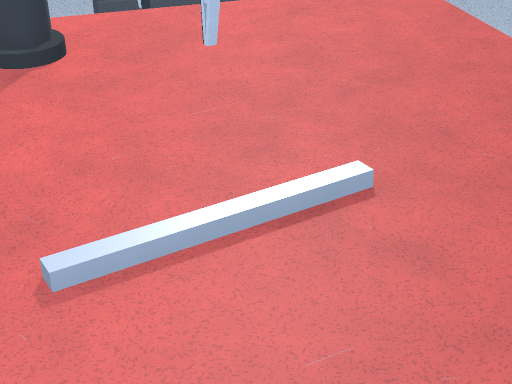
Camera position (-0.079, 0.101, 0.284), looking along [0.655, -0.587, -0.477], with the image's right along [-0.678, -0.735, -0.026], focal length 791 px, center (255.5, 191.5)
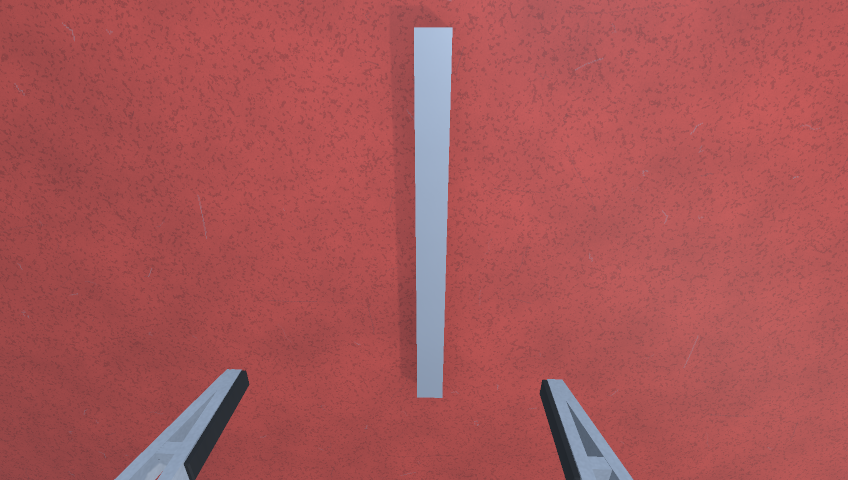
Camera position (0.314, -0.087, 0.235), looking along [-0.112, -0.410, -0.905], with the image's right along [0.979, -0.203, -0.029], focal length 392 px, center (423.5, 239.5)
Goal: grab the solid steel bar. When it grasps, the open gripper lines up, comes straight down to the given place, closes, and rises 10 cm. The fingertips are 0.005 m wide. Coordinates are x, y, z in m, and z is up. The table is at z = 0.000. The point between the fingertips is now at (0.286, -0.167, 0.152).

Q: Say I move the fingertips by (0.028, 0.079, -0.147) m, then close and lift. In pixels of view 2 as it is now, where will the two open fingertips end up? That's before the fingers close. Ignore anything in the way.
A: (359, 55) and (515, 57)

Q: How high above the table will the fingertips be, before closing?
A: 0.005 m

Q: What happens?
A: It swings in the fingers, since they grip too far from its center of mass.
